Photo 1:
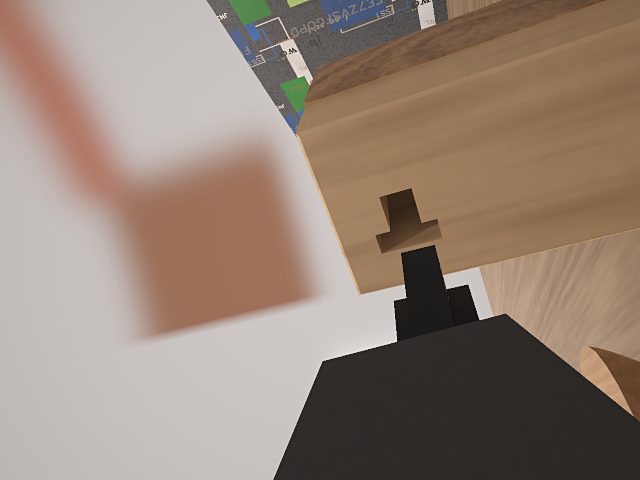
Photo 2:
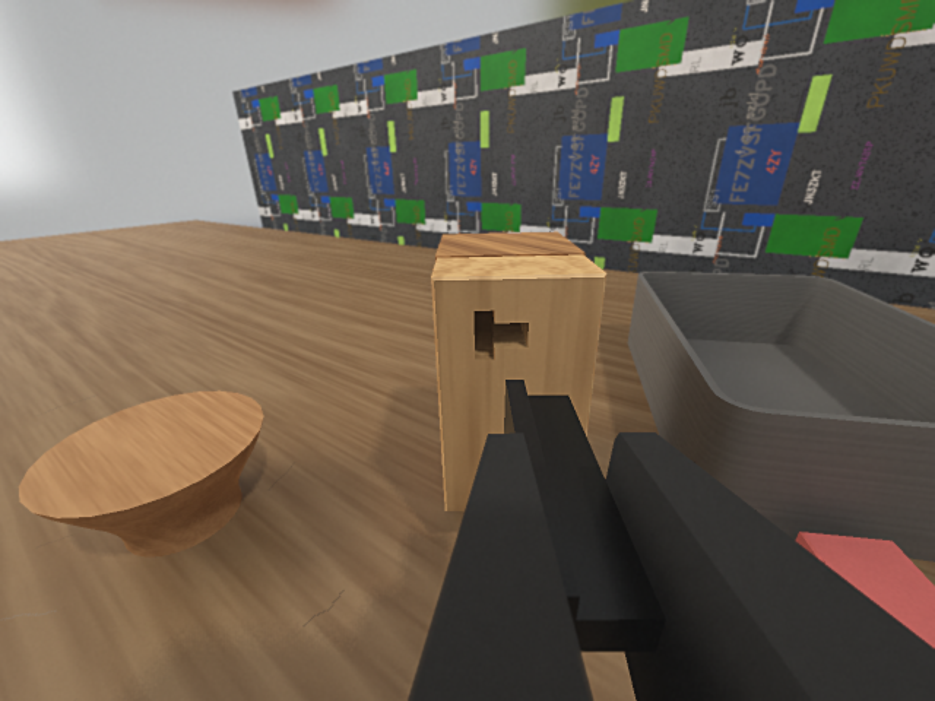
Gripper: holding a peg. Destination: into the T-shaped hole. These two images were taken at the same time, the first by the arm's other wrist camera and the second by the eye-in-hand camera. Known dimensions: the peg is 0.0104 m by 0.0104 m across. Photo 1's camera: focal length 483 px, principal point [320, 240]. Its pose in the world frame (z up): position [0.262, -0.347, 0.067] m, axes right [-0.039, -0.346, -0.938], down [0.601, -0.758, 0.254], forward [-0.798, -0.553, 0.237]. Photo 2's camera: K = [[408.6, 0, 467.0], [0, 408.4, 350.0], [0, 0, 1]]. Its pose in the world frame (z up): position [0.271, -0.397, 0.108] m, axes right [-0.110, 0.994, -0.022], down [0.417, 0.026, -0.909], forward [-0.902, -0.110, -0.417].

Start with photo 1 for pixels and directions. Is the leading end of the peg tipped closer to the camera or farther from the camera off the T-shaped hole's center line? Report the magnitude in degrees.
0°
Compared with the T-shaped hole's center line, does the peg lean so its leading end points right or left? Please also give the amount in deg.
0°
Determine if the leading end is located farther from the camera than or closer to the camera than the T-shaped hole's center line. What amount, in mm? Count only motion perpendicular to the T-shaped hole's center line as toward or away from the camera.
4 mm closer
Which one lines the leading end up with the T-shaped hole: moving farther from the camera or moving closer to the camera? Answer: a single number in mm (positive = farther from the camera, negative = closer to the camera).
4
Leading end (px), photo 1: [426, 279]
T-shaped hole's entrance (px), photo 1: [403, 220]
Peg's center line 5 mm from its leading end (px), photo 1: [431, 302]
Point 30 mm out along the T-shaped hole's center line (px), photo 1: [419, 328]
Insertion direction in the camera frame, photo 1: [0.08, -0.51, 0.85]
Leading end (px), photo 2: [535, 406]
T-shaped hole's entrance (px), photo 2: [501, 336]
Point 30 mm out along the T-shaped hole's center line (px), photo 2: [516, 411]
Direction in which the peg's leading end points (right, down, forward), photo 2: [0.00, -0.42, 0.91]
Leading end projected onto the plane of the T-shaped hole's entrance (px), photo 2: [518, 345]
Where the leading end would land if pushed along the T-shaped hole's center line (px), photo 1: [411, 198]
